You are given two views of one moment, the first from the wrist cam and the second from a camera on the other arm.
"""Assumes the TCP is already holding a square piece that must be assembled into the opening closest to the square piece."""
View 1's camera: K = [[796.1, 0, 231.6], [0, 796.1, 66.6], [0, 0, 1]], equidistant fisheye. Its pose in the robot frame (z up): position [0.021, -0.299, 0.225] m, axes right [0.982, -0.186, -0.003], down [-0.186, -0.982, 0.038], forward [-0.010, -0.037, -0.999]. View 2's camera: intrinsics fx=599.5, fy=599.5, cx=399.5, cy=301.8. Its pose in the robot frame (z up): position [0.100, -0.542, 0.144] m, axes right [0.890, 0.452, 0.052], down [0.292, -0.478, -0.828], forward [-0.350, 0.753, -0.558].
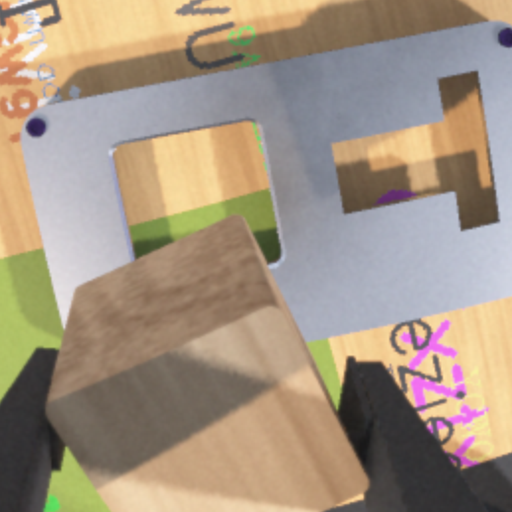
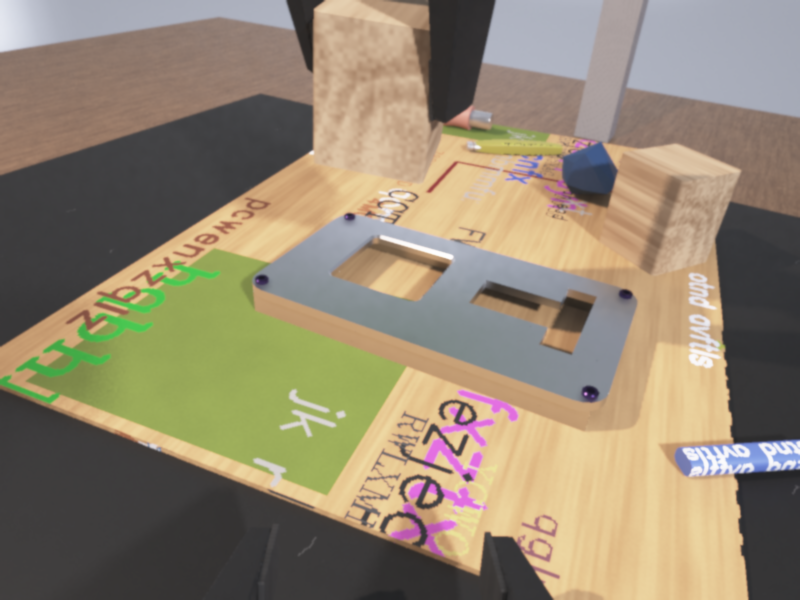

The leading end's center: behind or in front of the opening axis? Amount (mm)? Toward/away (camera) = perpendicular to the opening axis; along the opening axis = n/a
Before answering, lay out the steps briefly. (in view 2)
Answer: View 2: leading end at (380, 149), opening at (393, 265)
View 1: leading end at (195, 328), opening at (197, 206)
Let g be the gap along the axis, d the offset away from view 2's camera, and s the offset to the right in view 2
s ≈ -7.1 mm
In view 2 it looks 41.2 mm out along the axis: 0.86 g + 0.51 d + 0.01 s = 41.2
In view 1 it looks 5.1 mm across the axis (right is positive): -0.76 d + 0.64 s = 5.1
Solving: g = 55.5 mm, d = -12.7 mm
Answer: in front, 12.7 mm
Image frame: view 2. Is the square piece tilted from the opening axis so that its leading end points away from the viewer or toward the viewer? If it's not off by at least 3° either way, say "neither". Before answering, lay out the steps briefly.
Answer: If it were straight, the square piece would be seen about 70° from end-on
It's seen about 64° from end-on
Its back end leans 70 - 64 = 6° toward the viewer, so its leading end points away from the viewer
Answer: away
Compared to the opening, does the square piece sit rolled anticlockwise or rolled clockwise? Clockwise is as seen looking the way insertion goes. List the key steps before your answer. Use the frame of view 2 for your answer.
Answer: Across its leading end, its midline runs from (329, 139) to (432, 159)
Matched to the opening, that would run from (334, 134) to (428, 165)
So it's rolled about 15° anticlockwise
Answer: anticlockwise
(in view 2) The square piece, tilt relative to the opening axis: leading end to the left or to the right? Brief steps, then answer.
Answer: Leading end at (380, 149)
30 mm back along its center line: (387, 65)
If it were straight, that would be at (383, 62)
The difference has a component of 4.0 px to the right
At about 3.04 px/mm, that's 4.0 / 3.04 = 1.3 mm
Its back end leans asin(1.3 / 30) = 2° that way, so its leading end points to the left
Answer: left
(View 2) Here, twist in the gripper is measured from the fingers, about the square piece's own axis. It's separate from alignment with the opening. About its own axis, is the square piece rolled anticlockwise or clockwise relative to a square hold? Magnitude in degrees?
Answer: anticlockwise, 29°
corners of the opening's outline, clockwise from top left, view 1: (109, 146), (257, 119), (283, 262), (140, 287)
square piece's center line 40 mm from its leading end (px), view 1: (209, 427)
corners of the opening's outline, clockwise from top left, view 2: (327, 273), (375, 234), (455, 257), (415, 301)
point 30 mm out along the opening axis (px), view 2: (397, 200)
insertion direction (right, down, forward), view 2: [-0.05, 0.83, 0.56]
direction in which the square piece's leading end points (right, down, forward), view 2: [-0.10, 0.76, 0.64]
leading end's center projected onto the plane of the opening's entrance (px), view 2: (375, 280)
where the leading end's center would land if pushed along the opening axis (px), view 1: (205, 257)
